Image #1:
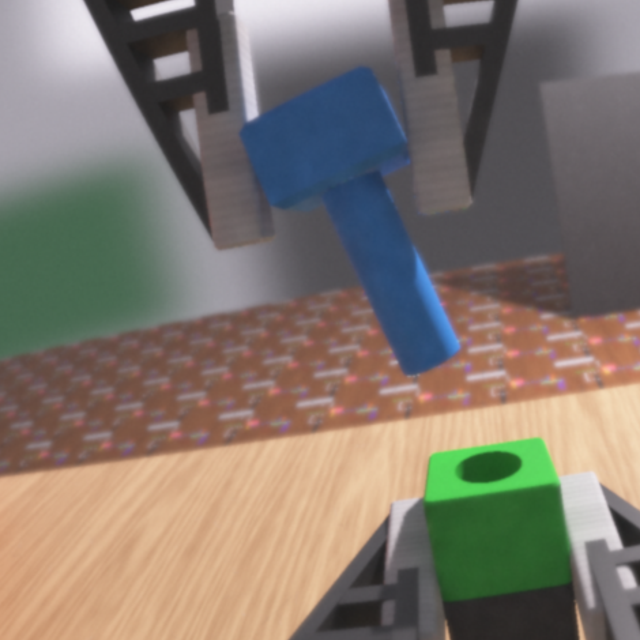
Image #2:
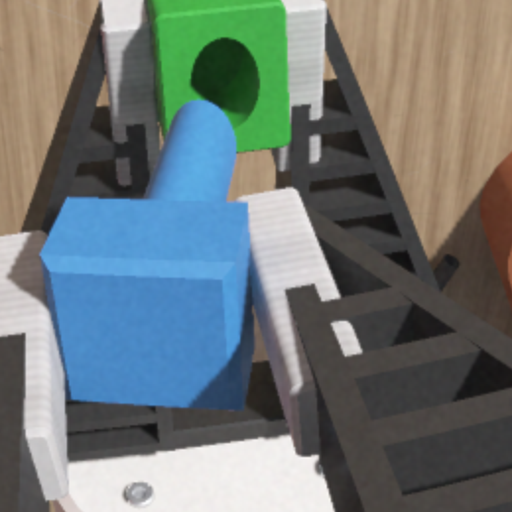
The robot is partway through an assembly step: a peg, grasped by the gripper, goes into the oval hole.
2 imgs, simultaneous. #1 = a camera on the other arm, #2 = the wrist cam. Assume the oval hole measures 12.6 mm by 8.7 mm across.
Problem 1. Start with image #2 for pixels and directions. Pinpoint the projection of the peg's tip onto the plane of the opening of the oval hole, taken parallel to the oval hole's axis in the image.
[187, 91]
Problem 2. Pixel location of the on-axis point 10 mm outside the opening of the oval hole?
[238, 120]
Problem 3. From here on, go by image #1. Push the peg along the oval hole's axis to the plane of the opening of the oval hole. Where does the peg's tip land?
[450, 472]
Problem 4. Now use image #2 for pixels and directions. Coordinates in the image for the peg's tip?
[202, 145]
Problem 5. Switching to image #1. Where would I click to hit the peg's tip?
[432, 361]
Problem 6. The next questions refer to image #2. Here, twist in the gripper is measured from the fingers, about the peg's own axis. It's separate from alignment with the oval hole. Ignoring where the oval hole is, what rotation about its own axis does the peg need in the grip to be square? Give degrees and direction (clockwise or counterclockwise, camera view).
3° counterclockwise
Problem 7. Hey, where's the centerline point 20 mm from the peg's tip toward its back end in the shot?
[171, 247]
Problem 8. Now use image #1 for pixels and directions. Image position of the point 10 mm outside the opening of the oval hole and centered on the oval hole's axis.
[476, 389]
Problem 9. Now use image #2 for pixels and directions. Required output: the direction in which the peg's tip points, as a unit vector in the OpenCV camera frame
[0.17, -0.40, 0.90]
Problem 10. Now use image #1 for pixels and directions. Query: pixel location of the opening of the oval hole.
[488, 466]
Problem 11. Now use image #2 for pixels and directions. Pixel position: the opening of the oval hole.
[225, 84]
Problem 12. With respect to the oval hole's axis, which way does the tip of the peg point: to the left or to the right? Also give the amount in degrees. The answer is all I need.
16 degrees right
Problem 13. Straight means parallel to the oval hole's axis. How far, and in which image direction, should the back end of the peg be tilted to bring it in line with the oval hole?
16° to the right
